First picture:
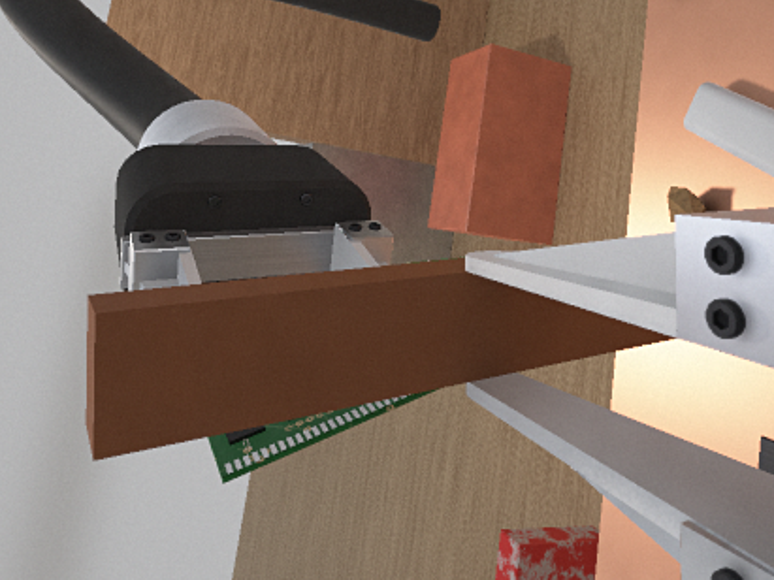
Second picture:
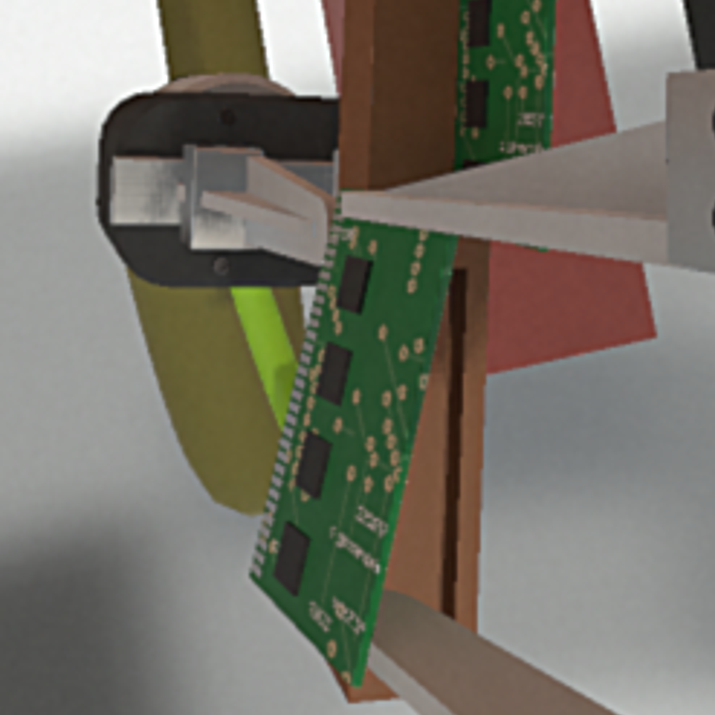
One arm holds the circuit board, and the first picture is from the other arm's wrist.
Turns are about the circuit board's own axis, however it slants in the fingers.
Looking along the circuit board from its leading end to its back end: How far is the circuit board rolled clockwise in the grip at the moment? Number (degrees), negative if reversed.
-14

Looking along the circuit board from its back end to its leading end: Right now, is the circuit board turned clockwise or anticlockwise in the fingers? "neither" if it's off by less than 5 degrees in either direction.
clockwise
